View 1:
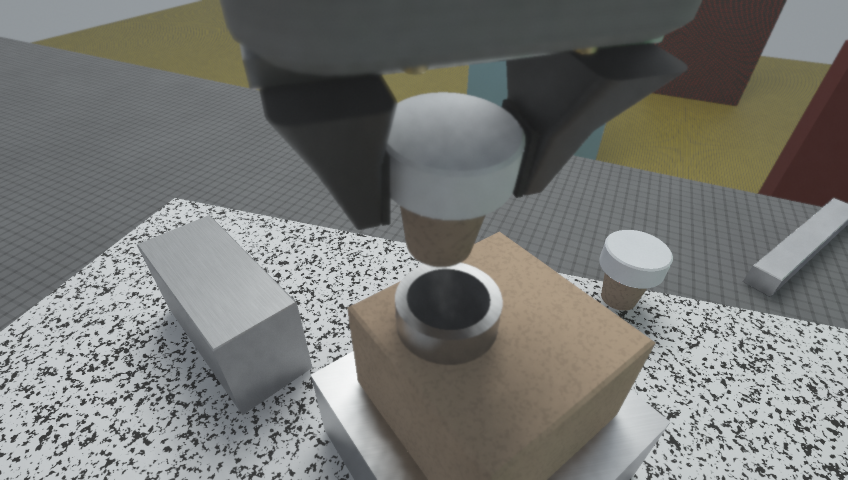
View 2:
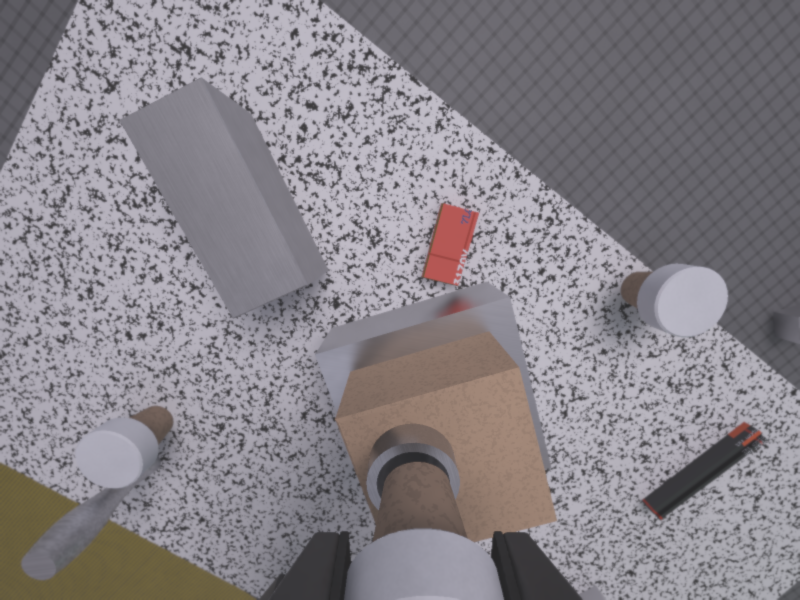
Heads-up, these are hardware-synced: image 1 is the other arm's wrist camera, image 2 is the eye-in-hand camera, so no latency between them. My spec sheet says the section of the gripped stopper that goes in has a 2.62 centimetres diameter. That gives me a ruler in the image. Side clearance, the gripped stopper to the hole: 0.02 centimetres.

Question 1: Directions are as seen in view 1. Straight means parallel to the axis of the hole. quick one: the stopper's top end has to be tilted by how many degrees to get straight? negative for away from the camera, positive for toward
-7°
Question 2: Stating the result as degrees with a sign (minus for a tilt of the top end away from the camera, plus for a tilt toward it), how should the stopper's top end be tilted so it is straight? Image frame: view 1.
-7°
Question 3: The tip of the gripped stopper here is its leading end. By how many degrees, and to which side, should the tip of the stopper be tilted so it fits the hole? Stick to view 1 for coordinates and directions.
3° to the right
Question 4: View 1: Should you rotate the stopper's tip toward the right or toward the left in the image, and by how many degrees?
Toward the right, 3°
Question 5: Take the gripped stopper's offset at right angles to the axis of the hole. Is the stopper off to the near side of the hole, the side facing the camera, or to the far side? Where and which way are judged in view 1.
far
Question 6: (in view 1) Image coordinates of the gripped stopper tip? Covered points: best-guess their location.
[439, 242]
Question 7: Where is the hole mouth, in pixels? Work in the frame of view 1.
[448, 297]
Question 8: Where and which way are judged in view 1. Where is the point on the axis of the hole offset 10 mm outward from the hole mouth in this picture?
[450, 274]
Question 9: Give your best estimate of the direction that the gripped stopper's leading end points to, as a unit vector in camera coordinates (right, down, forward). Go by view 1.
[-0.05, 0.69, 0.72]
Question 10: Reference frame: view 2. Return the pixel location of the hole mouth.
[413, 484]
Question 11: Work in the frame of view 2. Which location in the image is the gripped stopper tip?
[416, 487]
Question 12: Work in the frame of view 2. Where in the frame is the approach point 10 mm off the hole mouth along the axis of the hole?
[414, 506]
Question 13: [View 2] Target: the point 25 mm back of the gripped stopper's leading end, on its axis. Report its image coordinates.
[421, 573]
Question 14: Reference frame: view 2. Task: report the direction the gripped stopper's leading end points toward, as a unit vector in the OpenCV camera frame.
[0.00, -0.35, 0.94]
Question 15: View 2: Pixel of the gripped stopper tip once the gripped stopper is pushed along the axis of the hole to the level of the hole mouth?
[414, 458]
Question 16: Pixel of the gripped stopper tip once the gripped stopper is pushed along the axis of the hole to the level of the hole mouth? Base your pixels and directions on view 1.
[437, 274]
